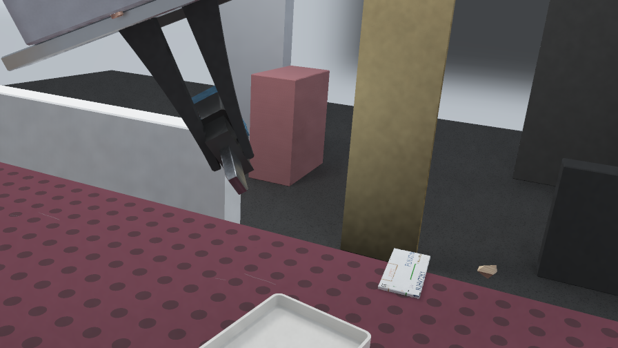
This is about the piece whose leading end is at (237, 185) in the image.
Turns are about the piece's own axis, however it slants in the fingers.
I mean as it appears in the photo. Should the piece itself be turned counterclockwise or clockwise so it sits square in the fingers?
Clockwise
